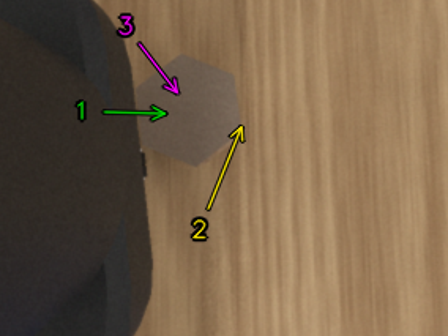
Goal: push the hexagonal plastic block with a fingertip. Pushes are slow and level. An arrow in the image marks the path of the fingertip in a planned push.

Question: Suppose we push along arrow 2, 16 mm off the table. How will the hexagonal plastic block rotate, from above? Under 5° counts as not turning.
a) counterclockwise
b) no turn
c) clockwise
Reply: a

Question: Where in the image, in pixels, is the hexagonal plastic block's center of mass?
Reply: [193, 114]

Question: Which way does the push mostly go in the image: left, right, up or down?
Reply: up

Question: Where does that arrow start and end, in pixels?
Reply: From [208, 209] to [241, 127]
